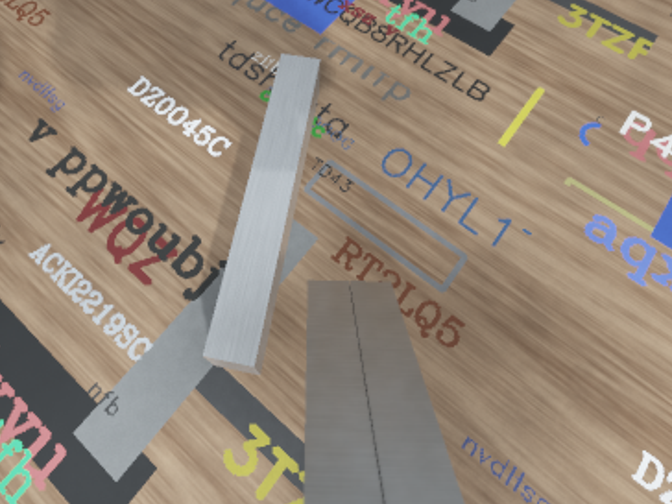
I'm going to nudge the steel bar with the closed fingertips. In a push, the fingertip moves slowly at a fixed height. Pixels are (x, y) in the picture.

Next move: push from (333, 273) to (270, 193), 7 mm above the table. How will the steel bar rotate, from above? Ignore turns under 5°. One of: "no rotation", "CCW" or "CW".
no rotation
